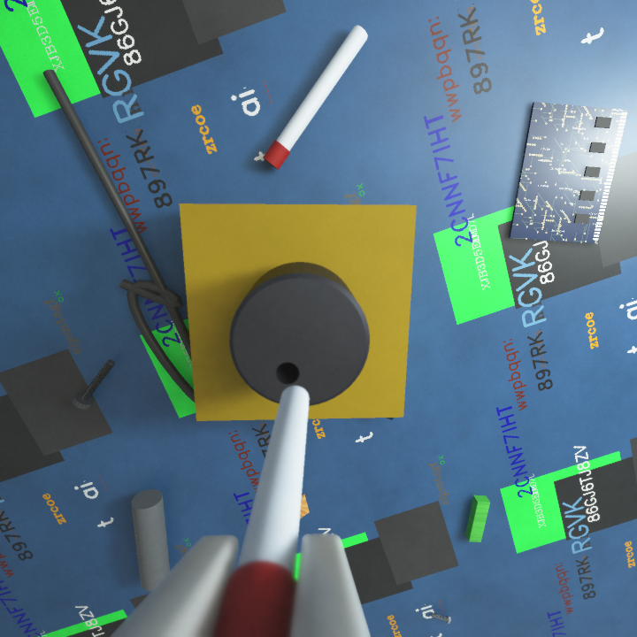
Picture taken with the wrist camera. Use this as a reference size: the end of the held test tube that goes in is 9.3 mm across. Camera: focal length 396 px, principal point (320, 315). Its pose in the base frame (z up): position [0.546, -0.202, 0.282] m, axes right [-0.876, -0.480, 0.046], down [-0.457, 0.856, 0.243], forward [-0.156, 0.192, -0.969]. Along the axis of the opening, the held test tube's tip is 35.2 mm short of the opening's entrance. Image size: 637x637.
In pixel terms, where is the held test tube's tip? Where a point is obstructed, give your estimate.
(295, 397)

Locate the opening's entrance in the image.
(287, 373)

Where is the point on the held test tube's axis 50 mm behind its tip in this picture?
(279, 492)

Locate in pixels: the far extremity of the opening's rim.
(286, 384)

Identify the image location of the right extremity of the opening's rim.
(299, 374)

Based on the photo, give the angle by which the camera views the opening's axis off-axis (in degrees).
22 deg

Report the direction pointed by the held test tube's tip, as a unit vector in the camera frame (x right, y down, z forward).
[0.00, -0.19, 0.98]

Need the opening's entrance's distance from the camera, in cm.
17.0 cm

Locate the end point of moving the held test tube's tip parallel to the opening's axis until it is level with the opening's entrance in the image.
(296, 360)

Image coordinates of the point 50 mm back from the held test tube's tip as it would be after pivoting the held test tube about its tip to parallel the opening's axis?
(291, 502)

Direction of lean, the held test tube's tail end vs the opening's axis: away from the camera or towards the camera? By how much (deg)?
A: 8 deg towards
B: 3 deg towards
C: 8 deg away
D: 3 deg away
B

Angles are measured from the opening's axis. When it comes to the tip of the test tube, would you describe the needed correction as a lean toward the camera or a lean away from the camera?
Toward

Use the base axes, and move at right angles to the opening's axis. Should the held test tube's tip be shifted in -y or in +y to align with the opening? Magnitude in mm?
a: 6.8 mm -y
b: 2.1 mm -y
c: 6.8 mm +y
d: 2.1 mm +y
c

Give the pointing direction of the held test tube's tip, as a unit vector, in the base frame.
[-0.07, 0.02, -1.00]

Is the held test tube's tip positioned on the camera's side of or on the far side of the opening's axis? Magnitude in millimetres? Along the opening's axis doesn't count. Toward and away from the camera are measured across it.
Camera's side, 6.0 mm

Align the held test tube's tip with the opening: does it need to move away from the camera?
Yes

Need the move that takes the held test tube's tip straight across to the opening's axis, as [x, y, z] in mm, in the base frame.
[0.7, 6.8, 0.0]
